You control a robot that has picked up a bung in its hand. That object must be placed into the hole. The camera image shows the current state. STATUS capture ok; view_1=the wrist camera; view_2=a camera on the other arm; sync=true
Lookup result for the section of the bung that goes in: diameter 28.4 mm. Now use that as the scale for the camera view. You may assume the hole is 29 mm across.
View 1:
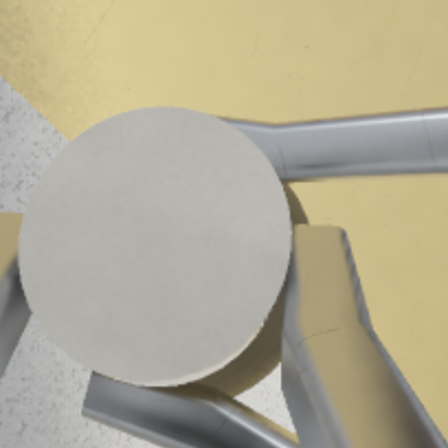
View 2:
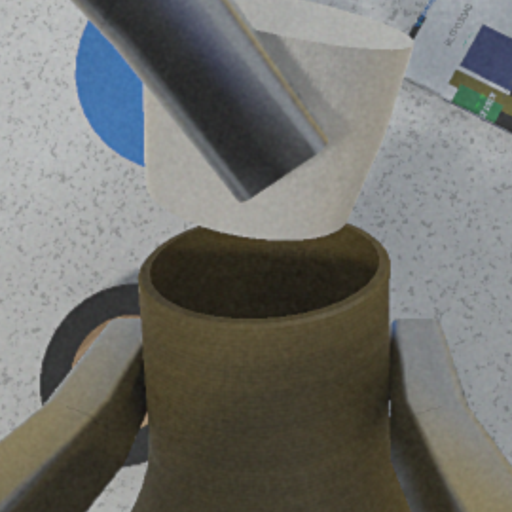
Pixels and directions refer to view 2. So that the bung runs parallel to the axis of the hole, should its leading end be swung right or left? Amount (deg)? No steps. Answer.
13° right

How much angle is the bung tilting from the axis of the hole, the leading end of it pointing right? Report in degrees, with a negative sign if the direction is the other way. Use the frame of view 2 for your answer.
-13

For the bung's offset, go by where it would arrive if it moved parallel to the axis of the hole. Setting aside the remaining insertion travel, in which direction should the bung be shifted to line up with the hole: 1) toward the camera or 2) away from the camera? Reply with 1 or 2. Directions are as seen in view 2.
2

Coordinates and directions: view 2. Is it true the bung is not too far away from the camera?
Yes
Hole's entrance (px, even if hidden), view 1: (150, 263)
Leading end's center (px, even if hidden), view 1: (171, 279)
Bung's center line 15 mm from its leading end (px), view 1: (161, 250)
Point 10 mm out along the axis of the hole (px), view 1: (141, 262)
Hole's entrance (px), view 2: (266, 260)
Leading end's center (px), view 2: (249, 194)
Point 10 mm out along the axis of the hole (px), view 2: (264, 187)
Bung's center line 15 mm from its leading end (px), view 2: (274, 75)
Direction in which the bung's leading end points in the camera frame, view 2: [-0.22, 0.95, 0.20]
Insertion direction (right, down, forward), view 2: [-0.01, 0.97, 0.24]
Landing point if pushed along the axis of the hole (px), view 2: (252, 277)
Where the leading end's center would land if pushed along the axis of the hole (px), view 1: (179, 279)
